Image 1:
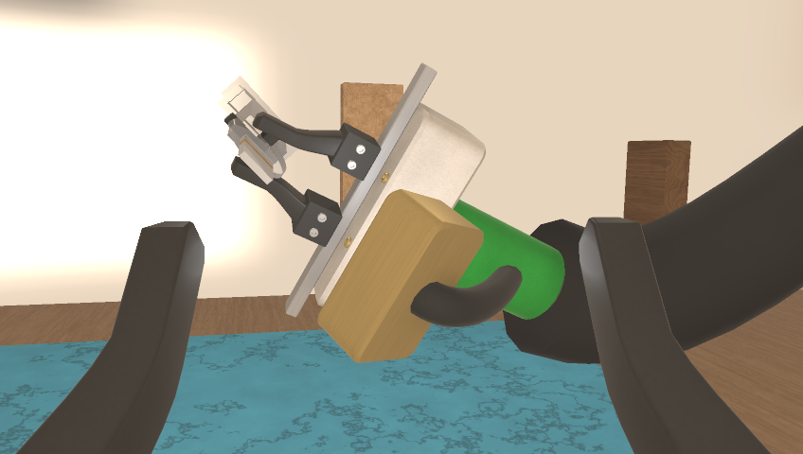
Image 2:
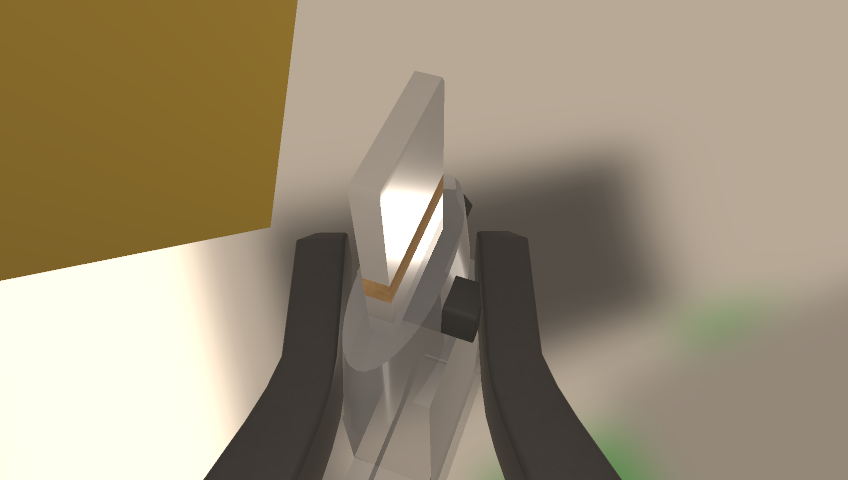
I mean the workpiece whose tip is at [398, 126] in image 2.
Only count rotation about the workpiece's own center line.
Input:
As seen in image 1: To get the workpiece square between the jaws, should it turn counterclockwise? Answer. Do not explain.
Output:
yes
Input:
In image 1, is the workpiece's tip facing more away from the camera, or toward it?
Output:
toward
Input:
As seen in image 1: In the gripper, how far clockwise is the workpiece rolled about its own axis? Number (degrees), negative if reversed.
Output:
21.1
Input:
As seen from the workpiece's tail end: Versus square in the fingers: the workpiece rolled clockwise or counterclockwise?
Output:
counterclockwise
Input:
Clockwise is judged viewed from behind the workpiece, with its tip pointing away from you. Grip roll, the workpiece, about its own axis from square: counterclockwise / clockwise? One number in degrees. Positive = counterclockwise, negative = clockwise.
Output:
21.1
